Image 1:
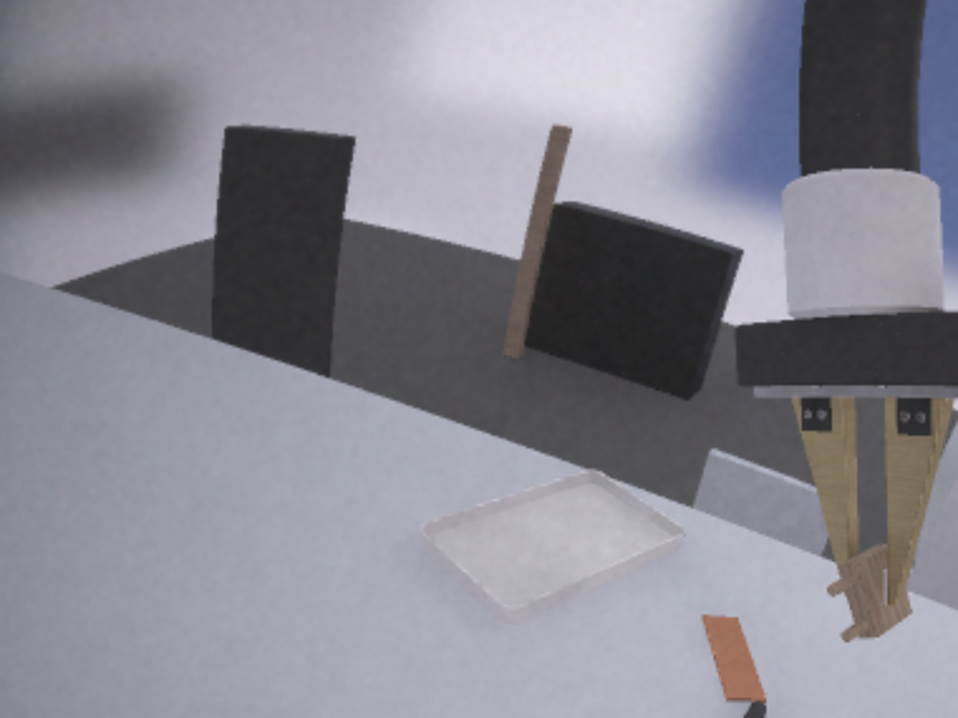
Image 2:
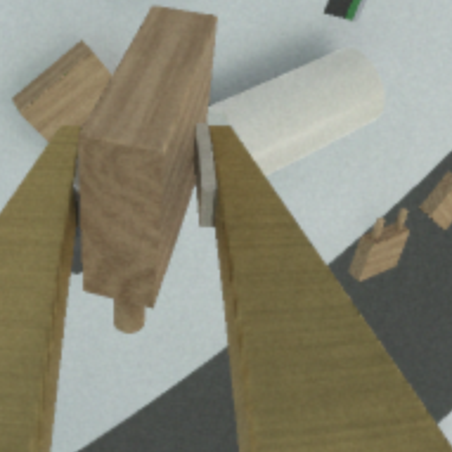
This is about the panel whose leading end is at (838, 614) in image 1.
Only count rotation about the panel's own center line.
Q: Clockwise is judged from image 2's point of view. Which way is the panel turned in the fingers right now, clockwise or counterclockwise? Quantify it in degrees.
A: Clockwise, 15 degrees
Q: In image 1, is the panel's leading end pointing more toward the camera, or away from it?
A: Toward
